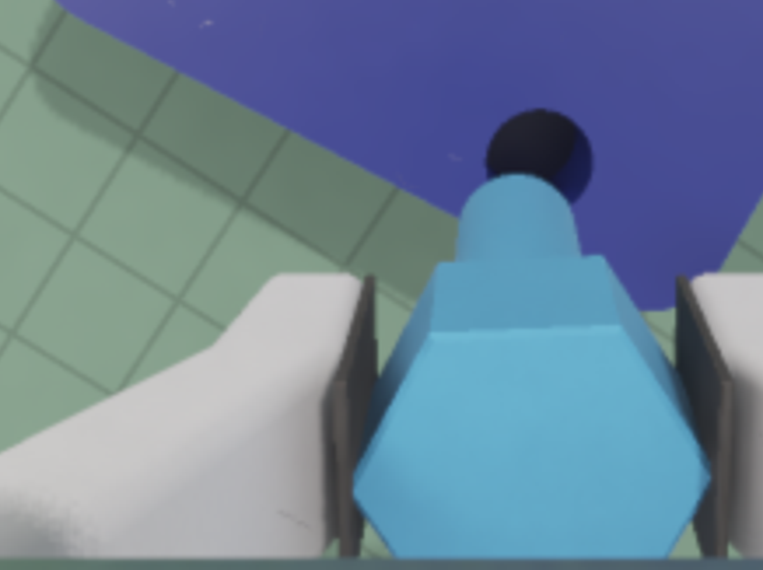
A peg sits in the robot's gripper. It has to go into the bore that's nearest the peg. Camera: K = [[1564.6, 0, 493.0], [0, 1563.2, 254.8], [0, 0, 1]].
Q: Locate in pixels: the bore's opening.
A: (539, 162)
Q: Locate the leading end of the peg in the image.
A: (516, 228)
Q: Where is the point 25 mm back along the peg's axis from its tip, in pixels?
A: (519, 284)
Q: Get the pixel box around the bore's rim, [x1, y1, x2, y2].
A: [485, 109, 593, 215]
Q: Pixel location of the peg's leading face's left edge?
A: (474, 228)
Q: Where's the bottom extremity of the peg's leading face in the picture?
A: (516, 268)
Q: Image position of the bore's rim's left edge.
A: (485, 163)
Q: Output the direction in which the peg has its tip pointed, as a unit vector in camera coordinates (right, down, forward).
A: [0.00, -0.26, 0.97]
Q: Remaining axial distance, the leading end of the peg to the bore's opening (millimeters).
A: Hard to tell from nearly end-on: about 36 to 60 mm. A side view would settle it.
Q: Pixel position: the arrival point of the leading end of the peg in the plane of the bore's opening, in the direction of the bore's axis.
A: (502, 174)
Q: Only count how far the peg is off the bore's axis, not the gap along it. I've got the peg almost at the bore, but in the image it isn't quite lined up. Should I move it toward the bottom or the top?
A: top
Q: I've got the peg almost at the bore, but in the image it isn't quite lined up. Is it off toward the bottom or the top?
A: bottom
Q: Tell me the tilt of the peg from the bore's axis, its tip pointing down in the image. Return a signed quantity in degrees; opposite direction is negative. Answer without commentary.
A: -3
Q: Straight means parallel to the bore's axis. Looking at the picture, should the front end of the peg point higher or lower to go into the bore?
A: lower
